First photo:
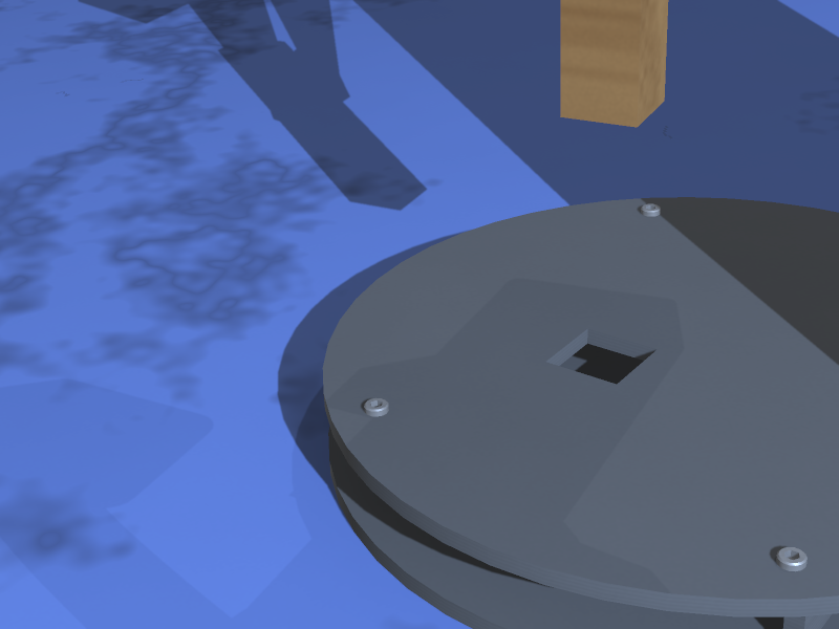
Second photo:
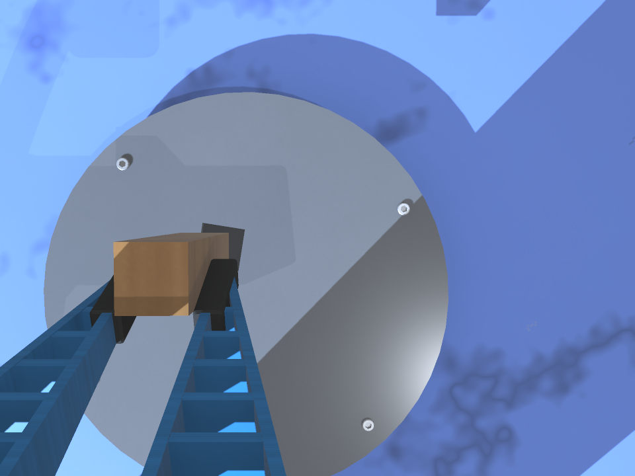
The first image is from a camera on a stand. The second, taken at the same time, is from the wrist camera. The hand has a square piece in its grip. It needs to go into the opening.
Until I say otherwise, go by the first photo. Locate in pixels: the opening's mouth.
(601, 355)
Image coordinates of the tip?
(612, 108)
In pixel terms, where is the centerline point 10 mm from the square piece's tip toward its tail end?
(614, 48)
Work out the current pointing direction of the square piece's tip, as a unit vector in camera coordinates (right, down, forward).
[0.04, 0.88, 0.47]
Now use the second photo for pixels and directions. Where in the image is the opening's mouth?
(220, 247)
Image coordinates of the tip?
(204, 257)
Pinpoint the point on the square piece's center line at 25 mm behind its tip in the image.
(186, 264)
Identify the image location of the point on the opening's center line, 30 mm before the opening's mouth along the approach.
(206, 252)
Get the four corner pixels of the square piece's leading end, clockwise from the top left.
(179, 232), (228, 232), (229, 281), (179, 281)
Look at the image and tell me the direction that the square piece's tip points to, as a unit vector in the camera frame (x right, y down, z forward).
[-0.01, -0.04, 1.00]
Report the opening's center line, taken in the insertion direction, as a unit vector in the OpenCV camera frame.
[-0.01, -0.04, 1.00]
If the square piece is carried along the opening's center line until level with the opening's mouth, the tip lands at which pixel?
(226, 248)
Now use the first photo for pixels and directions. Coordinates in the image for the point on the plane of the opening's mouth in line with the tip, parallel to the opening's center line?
(607, 351)
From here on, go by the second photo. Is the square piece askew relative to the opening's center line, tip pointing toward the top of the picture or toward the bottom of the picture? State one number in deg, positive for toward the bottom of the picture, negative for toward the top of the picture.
0
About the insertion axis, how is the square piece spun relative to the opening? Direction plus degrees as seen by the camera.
CCW 9°
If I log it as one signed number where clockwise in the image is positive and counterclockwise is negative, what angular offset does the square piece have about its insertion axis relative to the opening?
-9°
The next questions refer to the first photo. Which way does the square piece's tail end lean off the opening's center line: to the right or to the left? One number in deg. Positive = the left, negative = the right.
0
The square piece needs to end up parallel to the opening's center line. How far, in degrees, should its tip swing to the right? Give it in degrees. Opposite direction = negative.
0
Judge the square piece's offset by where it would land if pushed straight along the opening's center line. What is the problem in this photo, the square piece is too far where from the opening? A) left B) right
B
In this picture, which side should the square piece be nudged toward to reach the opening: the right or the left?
It should be nudged toward the left.
